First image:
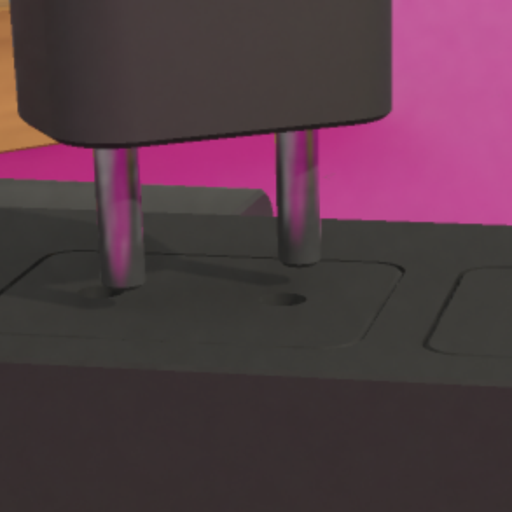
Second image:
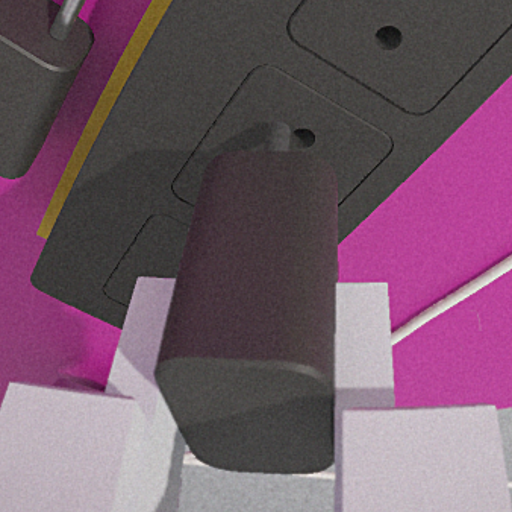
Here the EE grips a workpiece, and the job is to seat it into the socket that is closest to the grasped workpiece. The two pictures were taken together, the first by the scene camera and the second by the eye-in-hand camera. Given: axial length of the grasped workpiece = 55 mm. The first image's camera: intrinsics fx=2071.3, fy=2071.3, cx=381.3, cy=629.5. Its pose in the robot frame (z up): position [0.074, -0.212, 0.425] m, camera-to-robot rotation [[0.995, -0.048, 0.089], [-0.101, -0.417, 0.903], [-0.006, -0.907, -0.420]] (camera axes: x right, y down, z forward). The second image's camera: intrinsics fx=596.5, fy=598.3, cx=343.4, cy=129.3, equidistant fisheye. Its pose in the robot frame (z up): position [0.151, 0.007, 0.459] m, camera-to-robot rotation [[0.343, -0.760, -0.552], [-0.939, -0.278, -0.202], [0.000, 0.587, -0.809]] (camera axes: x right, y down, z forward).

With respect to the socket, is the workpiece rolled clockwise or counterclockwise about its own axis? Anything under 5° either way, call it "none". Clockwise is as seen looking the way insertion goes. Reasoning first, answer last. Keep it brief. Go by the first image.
Across its tip, its midline runs from (103, 289) to (318, 261)
Matched to the socket, that would run from (102, 270) to (326, 279)
So it's rolled about 36° counterclockwise
So: Counterclockwise
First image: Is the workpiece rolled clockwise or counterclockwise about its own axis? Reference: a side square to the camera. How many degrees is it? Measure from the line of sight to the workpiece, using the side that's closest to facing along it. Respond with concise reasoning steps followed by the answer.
Across its tip, its midline runs from (103, 289) to (318, 261)
Square to the camera, that would run from (97, 278) to (328, 271)
So it's rolled about 21° counterclockwise
So: Counterclockwise, 21°
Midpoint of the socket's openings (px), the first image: (191, 295)
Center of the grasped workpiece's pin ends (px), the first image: (213, 274)
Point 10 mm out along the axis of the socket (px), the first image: (186, 197)
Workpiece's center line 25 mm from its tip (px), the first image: (202, 18)
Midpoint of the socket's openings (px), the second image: (276, 169)
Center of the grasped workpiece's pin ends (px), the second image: (282, 169)
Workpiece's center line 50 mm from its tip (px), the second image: (256, 400)
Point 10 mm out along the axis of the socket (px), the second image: (272, 203)
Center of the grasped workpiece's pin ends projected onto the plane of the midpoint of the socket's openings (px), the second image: (283, 161)
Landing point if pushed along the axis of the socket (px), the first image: (214, 296)
